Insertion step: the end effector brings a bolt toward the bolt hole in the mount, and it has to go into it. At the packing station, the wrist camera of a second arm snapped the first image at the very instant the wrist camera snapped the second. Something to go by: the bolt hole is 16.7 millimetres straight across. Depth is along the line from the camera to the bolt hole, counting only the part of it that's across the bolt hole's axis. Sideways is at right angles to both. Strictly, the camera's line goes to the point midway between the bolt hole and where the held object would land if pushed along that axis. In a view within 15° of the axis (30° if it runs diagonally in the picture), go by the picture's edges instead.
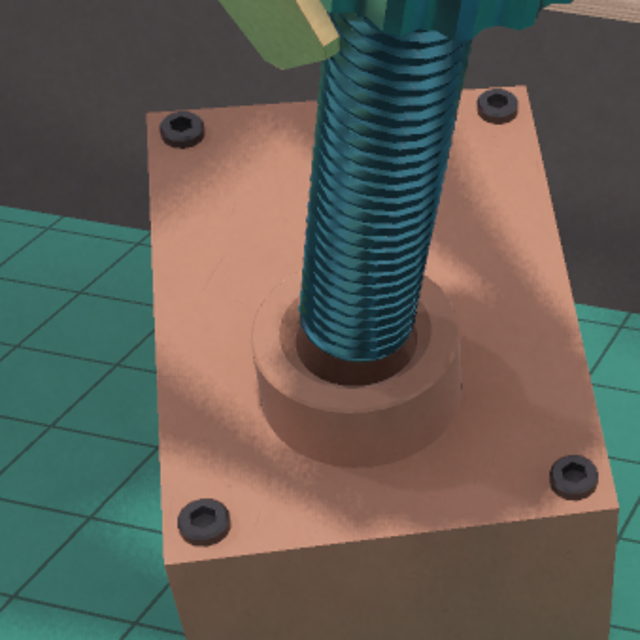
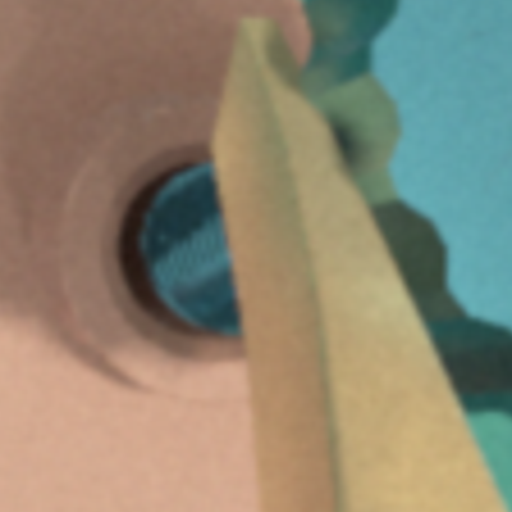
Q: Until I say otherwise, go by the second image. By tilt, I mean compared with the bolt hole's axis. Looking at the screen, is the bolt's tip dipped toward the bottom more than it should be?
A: Yes

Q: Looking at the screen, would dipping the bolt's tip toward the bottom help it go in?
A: No

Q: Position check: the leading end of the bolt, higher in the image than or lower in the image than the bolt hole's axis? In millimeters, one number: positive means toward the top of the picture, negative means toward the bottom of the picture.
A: 0.8

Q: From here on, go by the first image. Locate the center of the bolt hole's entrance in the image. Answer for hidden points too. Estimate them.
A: (355, 330)

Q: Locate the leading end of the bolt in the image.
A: (356, 315)

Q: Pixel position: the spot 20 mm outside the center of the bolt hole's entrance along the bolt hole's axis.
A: (344, 229)

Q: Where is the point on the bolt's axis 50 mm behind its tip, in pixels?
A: (392, 79)

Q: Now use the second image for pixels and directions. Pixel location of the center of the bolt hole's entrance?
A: (210, 252)

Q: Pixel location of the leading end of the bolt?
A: (225, 249)

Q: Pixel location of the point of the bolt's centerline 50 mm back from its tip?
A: (428, 190)

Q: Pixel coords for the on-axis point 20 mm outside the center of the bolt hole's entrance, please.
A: (277, 284)

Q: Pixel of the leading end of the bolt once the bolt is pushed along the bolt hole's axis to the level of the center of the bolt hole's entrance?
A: (213, 244)

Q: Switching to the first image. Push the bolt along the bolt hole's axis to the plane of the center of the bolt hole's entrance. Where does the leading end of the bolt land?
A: (358, 334)

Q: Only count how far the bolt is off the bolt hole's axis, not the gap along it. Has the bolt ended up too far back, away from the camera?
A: No
